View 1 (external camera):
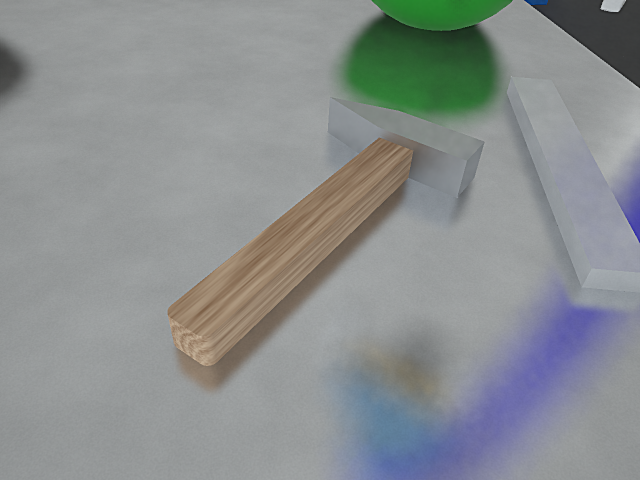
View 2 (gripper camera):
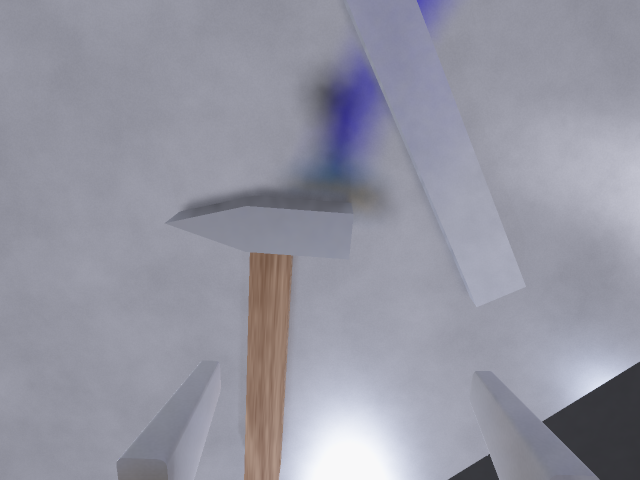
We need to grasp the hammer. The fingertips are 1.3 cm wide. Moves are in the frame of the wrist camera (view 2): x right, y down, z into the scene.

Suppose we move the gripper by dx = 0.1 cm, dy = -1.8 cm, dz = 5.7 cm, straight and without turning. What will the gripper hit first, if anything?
Nothing
